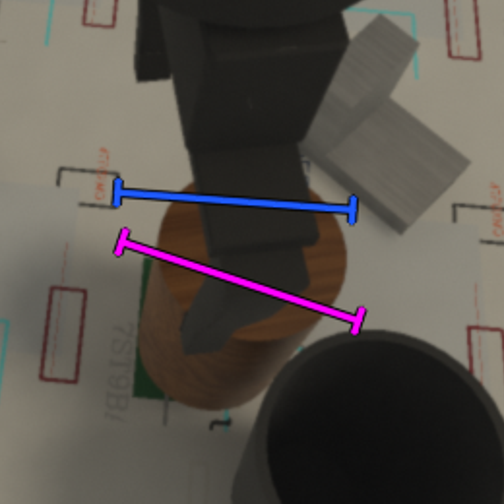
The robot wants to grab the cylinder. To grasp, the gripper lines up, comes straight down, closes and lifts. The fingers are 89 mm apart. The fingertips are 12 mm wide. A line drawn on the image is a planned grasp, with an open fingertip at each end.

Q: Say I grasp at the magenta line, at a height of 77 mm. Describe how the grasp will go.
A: It's held firmly, and lifts cleanly.
